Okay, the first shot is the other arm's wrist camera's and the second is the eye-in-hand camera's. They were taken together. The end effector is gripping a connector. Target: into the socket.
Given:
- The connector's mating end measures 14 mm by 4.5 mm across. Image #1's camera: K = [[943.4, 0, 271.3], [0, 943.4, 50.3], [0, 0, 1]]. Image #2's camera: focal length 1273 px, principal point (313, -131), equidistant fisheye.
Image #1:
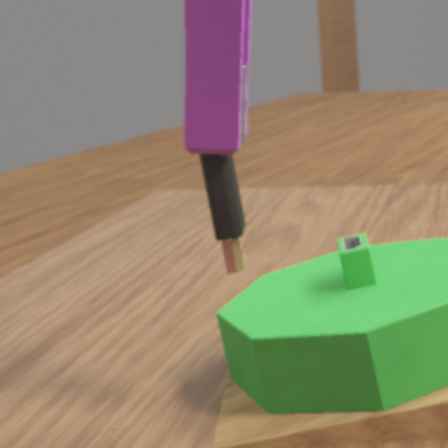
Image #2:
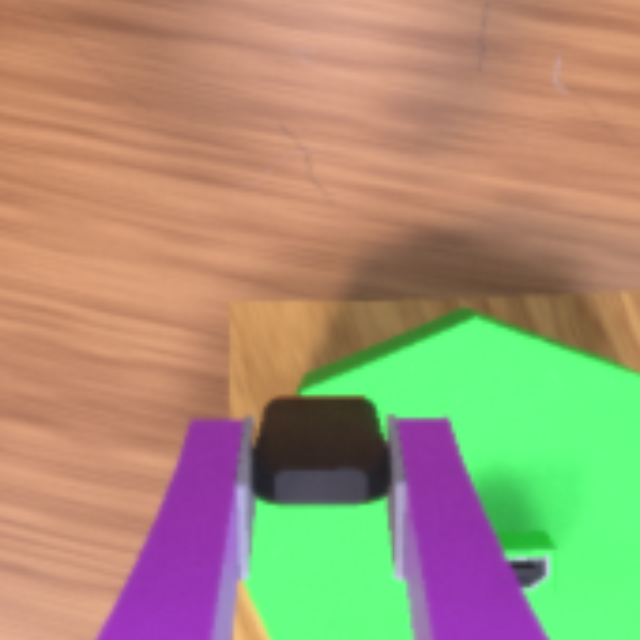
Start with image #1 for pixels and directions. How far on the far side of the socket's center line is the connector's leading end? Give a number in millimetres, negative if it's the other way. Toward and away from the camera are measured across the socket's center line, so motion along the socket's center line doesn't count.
-28
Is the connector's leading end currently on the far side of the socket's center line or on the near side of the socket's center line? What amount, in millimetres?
near side, 28 mm
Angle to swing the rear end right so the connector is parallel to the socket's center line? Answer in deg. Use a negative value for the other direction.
-2
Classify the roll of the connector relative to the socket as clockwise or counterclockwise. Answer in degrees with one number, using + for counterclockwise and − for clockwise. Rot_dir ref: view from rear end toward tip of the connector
0
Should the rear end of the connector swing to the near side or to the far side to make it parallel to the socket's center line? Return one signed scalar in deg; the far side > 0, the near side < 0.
-1
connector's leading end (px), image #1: (237, 266)
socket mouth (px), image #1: (352, 242)
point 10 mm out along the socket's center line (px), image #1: (345, 210)
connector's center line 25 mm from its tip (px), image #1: (220, 174)
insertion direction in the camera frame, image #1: [0.22, 0.98, 0.03]
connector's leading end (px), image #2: (320, 409)
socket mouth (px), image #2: (503, 574)
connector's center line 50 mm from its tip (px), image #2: (320, 486)
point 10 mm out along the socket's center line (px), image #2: (511, 591)
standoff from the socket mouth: 8 mm
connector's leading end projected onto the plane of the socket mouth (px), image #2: (320, 401)
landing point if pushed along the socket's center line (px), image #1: (244, 293)
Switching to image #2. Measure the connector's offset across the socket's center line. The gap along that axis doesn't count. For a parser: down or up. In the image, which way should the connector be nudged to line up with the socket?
down
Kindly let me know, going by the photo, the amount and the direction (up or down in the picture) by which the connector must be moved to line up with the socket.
Down, 31 mm
